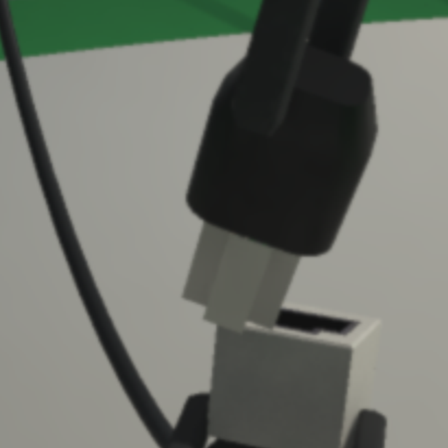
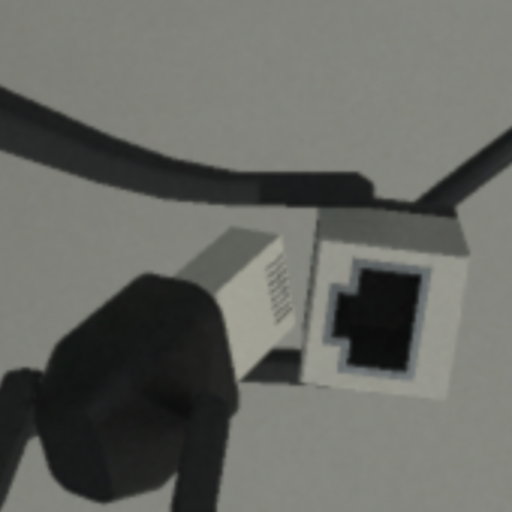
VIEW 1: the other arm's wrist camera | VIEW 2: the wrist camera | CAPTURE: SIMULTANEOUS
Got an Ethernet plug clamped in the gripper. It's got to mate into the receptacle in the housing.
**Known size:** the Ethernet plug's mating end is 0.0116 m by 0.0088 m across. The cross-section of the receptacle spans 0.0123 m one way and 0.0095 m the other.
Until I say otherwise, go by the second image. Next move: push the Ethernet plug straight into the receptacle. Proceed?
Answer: No. Tilt the Ethernet plug's back end 29.6° right and 18.3° closer to the camera, pivoting on its tip. Roll it 11.1° clockwise, as seen from its back end. Move the Ethernet plug 13.8 mm right and 6.9 mm farther from the camera. Then guide it straight in.
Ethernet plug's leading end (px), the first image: (233, 297)
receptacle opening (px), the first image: (303, 319)
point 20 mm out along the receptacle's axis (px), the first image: (320, 173)
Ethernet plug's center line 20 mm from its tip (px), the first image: (274, 176)
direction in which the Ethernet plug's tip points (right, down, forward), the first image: [-0.32, 0.70, 0.64]
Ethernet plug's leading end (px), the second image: (265, 274)
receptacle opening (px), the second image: (383, 320)
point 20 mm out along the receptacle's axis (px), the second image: (389, 384)
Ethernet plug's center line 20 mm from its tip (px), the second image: (160, 369)
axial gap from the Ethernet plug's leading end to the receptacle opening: 4.8 mm
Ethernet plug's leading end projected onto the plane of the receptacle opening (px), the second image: (267, 261)
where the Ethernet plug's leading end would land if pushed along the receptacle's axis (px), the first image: (229, 334)
